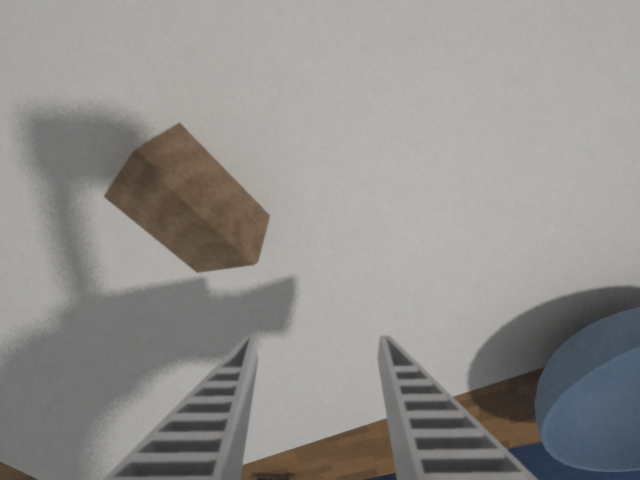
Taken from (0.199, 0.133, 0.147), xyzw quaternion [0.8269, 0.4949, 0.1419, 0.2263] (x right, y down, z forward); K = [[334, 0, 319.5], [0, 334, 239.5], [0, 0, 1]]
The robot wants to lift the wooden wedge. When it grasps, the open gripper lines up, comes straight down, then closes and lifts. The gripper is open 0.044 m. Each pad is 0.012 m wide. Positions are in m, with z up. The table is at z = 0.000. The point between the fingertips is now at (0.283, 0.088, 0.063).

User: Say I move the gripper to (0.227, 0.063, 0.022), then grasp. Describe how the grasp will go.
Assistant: A finger hits the wooden wedge on the way in.

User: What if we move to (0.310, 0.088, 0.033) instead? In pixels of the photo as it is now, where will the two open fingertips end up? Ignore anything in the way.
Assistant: (298, 332) and (390, 331)

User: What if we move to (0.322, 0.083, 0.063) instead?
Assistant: (299, 408) and (404, 407)

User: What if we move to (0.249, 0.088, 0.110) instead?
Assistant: (120, 433) and (348, 430)

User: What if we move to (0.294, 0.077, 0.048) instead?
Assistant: (256, 342) and (360, 341)

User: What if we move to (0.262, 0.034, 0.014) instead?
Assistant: (158, 279) and (246, 278)

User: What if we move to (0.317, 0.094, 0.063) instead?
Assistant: (315, 393) and (424, 392)

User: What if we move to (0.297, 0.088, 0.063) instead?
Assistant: (276, 369) and (392, 368)
